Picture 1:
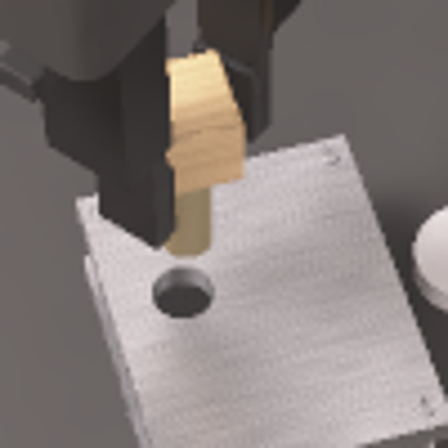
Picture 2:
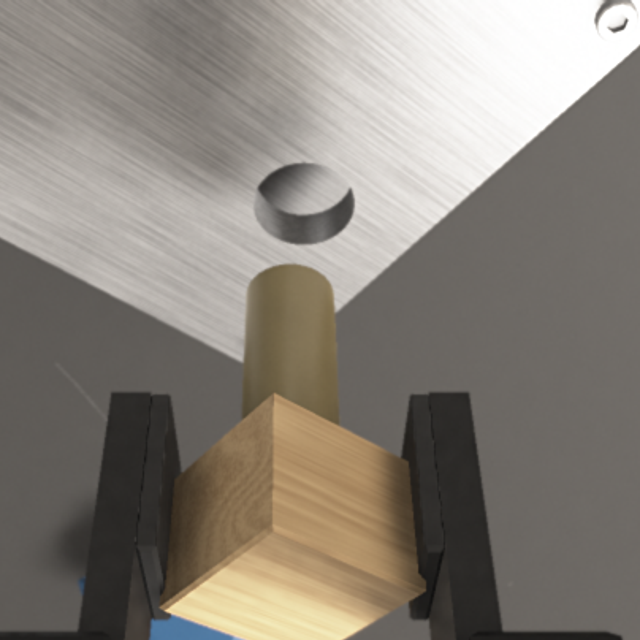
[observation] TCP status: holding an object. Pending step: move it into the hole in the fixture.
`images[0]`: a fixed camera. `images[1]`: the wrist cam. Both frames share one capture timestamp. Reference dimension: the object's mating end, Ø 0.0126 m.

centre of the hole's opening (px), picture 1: x=183, y=292
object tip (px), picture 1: x=186, y=236
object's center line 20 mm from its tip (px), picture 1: x=185, y=183
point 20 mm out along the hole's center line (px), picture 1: x=180, y=243
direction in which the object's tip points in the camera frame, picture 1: [0.02, 0.37, 0.93]
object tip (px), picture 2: x=289, y=297
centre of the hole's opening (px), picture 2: x=304, y=205
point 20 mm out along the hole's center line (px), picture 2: x=305, y=296
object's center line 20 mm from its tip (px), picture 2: x=290, y=404
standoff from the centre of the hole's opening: 21 mm
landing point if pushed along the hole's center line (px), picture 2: x=289, y=204
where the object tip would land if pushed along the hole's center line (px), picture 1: x=188, y=287
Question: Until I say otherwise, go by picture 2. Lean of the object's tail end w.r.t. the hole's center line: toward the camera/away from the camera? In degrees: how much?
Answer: 1° toward
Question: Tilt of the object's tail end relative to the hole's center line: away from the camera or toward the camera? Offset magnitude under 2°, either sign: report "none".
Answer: none
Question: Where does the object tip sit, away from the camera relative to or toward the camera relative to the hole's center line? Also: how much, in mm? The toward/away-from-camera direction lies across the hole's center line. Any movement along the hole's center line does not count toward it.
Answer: 0 mm
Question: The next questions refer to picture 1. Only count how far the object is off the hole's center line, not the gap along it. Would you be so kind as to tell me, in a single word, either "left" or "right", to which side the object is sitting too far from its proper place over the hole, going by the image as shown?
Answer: right
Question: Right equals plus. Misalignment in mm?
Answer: 2 mm
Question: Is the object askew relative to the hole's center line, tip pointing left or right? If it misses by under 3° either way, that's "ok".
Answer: ok
